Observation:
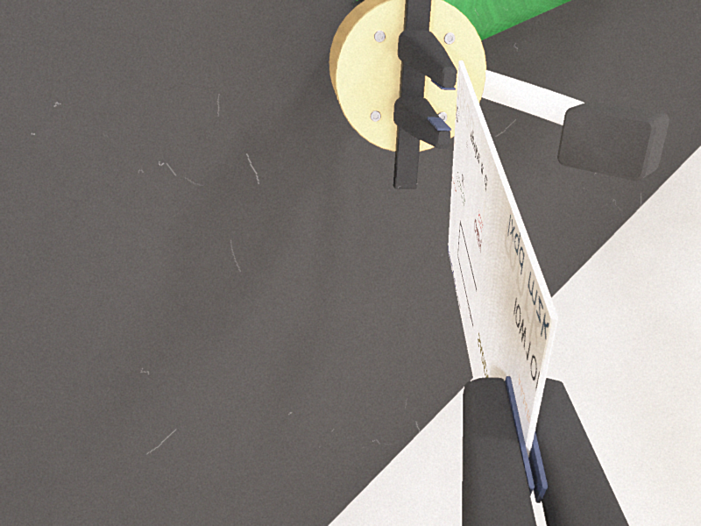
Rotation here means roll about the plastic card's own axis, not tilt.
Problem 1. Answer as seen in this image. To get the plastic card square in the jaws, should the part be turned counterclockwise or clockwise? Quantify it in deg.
Clockwise, 3°
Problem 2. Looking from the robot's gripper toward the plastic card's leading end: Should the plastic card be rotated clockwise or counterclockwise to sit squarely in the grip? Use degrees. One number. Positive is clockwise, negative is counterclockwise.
3
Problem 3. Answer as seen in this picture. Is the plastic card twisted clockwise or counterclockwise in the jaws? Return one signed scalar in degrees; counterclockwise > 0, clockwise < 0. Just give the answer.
3
